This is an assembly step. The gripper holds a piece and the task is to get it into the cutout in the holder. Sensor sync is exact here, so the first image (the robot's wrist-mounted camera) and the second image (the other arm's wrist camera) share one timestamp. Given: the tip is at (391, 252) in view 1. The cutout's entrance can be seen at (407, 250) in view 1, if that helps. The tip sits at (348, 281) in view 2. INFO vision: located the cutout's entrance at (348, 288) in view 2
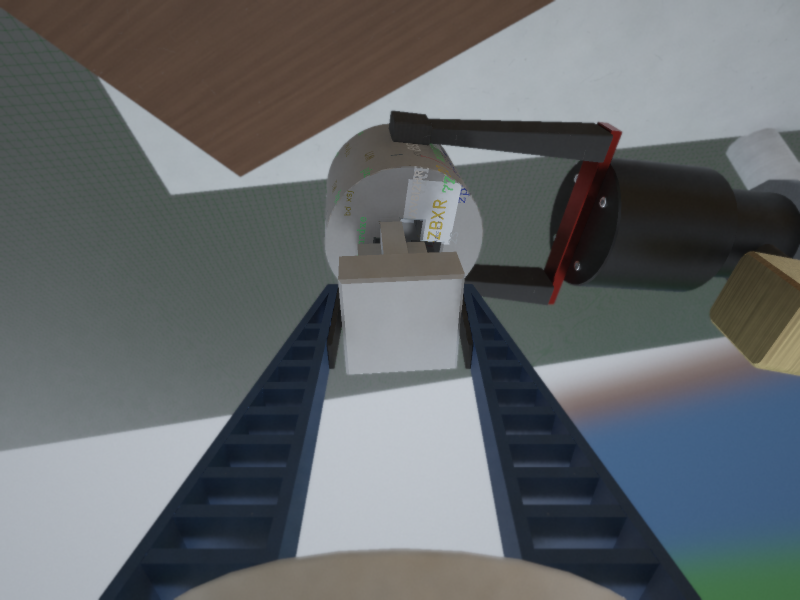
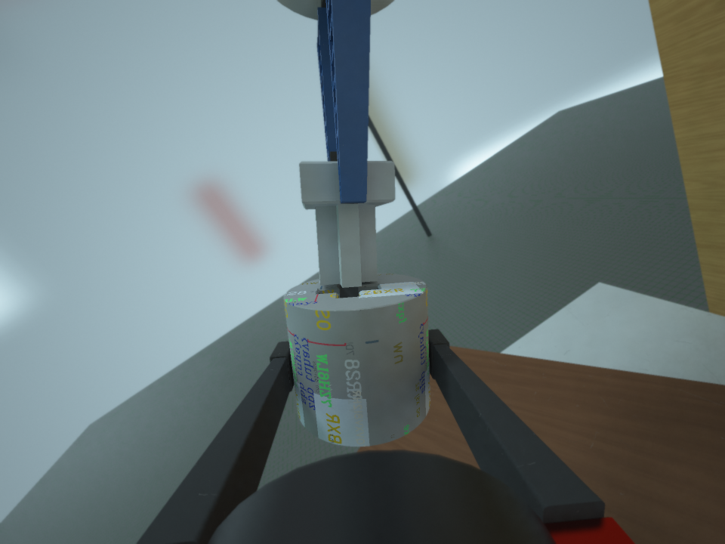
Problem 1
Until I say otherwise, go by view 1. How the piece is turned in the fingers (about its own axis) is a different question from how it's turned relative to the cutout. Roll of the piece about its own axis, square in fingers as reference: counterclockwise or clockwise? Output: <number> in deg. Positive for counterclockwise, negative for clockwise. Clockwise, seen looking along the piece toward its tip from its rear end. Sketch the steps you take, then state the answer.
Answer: Across its tip, its midline runs from (358, 253) to (424, 250)
Square in the fingers, that would run from (358, 253) to (424, 250)
So it's rolled about 0°
Final answer: 0

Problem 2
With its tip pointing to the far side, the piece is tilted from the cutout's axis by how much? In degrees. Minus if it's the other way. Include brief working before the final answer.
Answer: If it were straight, the piece would be seen about 31° from end-on
It's seen about 28° from end-on
Its rear end leans 31 - 28 = 3° to the near side, so its tip points to the far side
Final answer: 3

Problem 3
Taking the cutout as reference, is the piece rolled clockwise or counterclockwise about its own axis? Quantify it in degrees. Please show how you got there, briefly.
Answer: Across its tip, its midline runs from (358, 253) to (424, 250)
Matched to the cutout, that would run from (358, 250) to (423, 254)
So it's rolled about 7° counterclockwise
Final answer: Counterclockwise, 7°

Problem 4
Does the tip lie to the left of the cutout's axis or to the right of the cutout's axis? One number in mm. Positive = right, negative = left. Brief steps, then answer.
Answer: Tip at (391, 252), cutout at (407, 250)
Gap along the axis ≈ 1.8 mm
Pushed straight in, it lands at (390, 250)
Its miss has a component of 16.3 px left
Scale that way ≈ 2.42 px/mm
Offset = 16.3 / 2.42 = 6.7 mm
Final answer: -6.7

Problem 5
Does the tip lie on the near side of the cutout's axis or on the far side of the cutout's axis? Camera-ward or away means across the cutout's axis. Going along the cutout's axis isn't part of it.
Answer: Near side

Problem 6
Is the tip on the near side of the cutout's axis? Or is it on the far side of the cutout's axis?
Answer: Near side
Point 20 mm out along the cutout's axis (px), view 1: (414, 277)
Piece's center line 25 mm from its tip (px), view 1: (395, 284)
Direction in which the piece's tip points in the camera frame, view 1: [-0.08, -0.56, 0.83]
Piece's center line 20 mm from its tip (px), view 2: (346, 239)
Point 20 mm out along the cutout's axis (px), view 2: (345, 245)
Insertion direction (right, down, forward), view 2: [0.07, 0.98, 0.19]
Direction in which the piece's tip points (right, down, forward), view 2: [0.04, 0.99, 0.16]
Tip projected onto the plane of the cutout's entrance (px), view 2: (348, 285)
